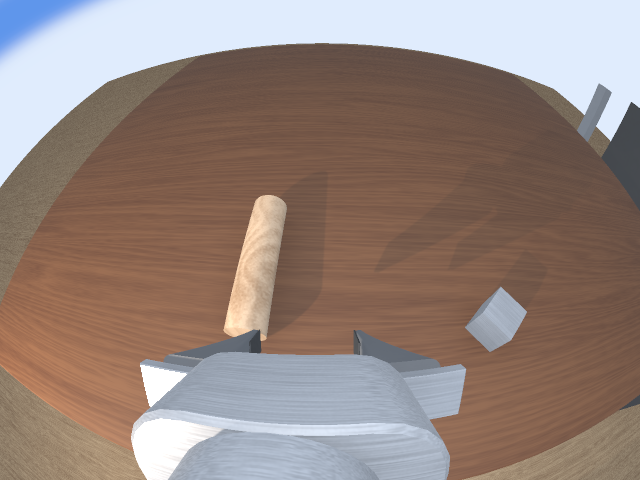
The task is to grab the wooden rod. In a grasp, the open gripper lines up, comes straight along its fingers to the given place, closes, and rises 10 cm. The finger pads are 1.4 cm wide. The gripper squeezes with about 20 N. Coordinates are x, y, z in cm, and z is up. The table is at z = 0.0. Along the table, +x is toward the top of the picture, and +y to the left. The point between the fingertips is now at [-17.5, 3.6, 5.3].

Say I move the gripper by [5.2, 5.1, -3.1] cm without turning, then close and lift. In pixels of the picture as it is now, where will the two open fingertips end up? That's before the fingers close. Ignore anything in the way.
[216, 287] and [282, 288]

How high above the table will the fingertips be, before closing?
2.3 cm

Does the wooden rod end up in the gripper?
Yes.

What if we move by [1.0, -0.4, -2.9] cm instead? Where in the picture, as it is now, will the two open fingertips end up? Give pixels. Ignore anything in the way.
[276, 338] and [355, 338]

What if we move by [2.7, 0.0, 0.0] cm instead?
[264, 302] and [351, 301]
